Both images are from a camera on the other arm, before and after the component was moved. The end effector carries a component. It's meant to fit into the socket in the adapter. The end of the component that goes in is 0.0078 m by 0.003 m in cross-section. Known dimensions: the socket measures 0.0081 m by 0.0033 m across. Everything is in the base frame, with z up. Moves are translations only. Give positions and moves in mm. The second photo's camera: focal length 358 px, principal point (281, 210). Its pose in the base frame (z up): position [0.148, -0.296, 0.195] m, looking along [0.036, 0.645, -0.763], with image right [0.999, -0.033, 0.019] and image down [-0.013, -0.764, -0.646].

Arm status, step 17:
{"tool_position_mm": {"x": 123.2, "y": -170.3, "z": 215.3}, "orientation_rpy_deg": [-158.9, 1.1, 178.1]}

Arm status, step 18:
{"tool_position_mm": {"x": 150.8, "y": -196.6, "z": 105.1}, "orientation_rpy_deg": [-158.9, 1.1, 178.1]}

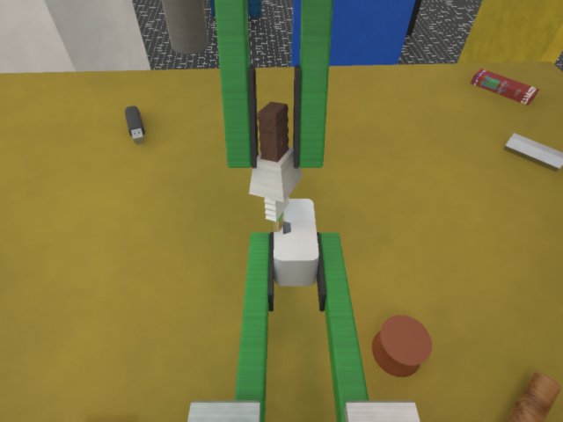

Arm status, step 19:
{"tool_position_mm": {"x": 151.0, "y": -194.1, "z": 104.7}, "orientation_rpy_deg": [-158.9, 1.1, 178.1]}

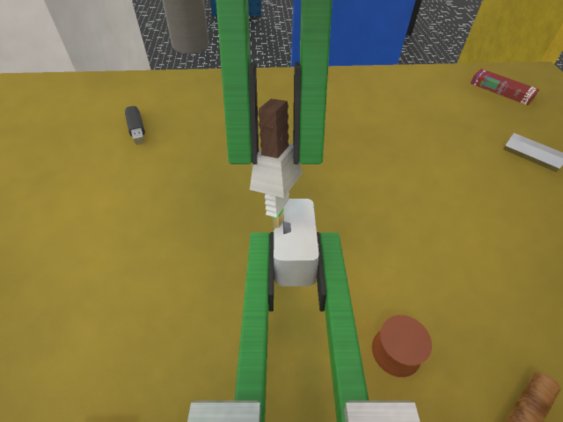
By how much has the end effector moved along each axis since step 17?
{"x": 27.8, "y": -23.8, "z": -110.6}

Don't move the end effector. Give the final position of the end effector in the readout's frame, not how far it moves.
{"x": 151.0, "y": -194.1, "z": 104.7}

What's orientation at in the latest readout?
[-158.9, 1.1, 178.1]
